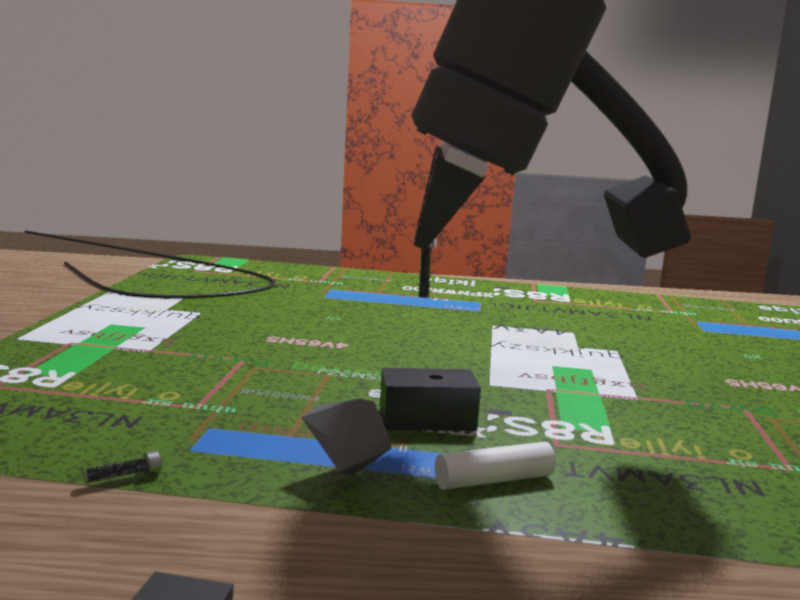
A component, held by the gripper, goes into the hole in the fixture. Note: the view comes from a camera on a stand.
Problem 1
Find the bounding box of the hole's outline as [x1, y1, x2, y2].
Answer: [428, 374, 443, 379]
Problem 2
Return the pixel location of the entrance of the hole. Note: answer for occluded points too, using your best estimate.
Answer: x=436, y=377
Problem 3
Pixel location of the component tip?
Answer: x=423, y=298
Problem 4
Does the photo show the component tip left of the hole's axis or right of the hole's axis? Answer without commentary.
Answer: Left
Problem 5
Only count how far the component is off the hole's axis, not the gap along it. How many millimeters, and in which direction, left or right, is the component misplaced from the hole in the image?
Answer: 8.7 mm, left
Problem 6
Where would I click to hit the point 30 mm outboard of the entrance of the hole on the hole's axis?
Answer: x=440, y=317
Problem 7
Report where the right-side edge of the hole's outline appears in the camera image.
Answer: x=443, y=377
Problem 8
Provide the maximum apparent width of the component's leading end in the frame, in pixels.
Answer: 12
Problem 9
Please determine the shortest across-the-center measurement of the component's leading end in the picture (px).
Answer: 0
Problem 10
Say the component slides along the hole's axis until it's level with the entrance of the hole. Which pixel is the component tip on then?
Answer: x=418, y=375
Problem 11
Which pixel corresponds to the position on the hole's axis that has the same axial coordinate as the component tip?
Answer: x=441, y=299
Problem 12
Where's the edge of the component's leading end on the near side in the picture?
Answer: x=423, y=297
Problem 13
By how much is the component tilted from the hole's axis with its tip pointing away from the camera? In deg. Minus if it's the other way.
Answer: -16
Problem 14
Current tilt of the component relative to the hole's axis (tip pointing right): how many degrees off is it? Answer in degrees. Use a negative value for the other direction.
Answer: 1
